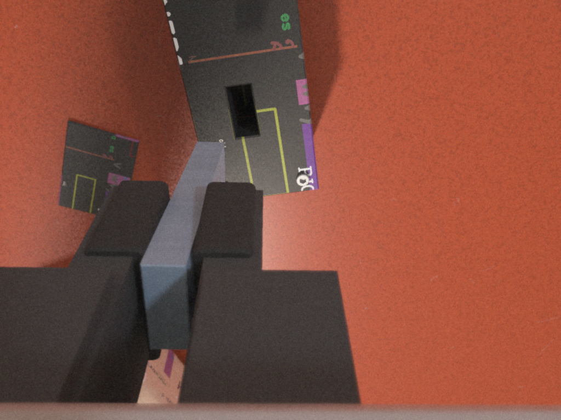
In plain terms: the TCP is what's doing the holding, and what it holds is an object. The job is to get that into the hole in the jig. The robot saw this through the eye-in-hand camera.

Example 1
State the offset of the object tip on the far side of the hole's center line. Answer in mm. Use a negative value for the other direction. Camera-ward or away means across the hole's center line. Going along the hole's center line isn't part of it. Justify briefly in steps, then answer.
Tip at (211, 171), hole at (242, 112)
Gap along the axis ≈ 39.1 mm
Pushed straight in, it lands at (223, 116)
Its miss has a component of 8.0 px farther from the camera
Scale that way ≈ 2.82 px/mm
Offset = 8.0 / 2.82 = 2.8 mm
Answer: 2.8

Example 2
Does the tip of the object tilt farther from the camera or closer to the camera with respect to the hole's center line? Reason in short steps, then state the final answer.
Tip at (211, 171)
50 mm back along its center line: (177, 276)
If it were straight, that would be at (185, 301)
The difference has a component of 21.8 px closer to the camera
At about 4.18 px/mm, that's 21.8 / 4.18 = 5.2 mm
Its back end leans asin(5.2 / 50) = 6° that way, so its tip points farther from the camera
Answer: Farther

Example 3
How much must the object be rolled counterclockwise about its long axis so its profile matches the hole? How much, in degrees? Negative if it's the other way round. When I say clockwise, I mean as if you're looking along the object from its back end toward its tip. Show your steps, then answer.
Across its tip, its midline runs from (198, 171) to (225, 172)
Matched to the hole, that would run from (199, 173) to (224, 170)
So it's rolled about 10° clockwise
Answer: 10
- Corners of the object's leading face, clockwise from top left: (197, 141), (224, 142), (225, 200), (200, 199)
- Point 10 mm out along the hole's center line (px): (241, 123)
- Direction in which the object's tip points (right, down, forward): [0.00, -0.44, 0.90]
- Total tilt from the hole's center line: 6 degrees
